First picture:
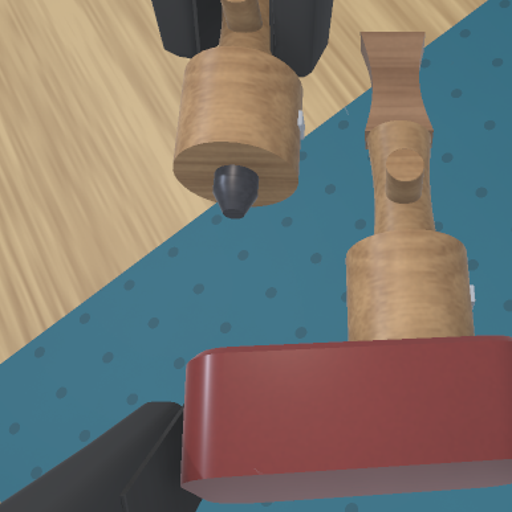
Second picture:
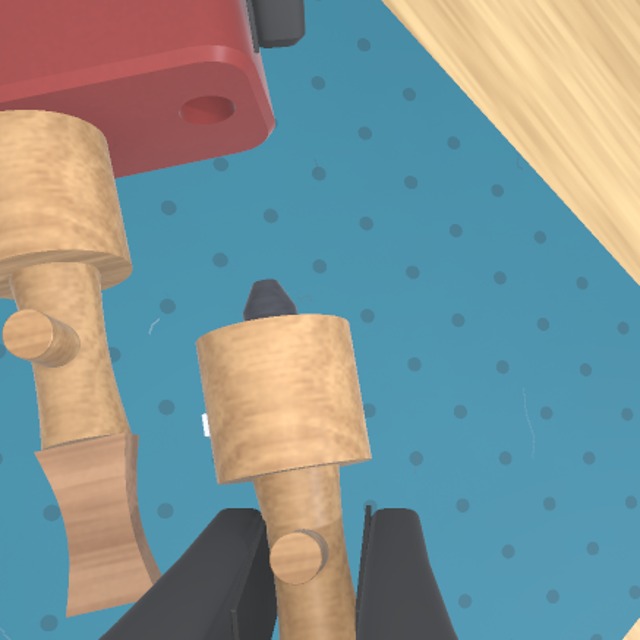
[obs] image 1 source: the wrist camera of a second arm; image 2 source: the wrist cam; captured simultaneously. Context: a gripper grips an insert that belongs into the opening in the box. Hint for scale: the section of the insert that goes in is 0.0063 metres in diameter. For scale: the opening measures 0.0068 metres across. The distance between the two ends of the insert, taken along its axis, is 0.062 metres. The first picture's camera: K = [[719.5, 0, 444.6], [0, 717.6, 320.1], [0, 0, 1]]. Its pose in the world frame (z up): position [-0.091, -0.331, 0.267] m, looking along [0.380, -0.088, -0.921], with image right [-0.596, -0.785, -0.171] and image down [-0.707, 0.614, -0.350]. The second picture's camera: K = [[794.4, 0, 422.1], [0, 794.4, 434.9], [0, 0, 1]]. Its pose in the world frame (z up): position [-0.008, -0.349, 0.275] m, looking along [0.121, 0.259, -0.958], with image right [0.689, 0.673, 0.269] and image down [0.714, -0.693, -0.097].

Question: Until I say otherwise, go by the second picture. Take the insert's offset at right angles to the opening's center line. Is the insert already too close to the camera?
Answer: Yes
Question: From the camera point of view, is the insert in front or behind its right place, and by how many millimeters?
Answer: In front, 3 mm
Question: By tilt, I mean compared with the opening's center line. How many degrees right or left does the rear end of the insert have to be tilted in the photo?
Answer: 3° right.
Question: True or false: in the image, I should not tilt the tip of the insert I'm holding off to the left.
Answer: False
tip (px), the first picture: (233, 214)
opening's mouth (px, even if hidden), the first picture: (253, 370)
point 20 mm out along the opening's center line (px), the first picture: (255, 239)
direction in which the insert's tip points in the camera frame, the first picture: [0.03, 0.94, -0.35]
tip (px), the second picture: (265, 283)
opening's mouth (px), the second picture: (207, 110)
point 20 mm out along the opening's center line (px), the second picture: (241, 268)
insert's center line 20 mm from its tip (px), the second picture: (292, 451)
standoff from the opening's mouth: 23 mm
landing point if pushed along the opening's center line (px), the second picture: (225, 97)
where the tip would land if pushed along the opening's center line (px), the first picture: (229, 366)
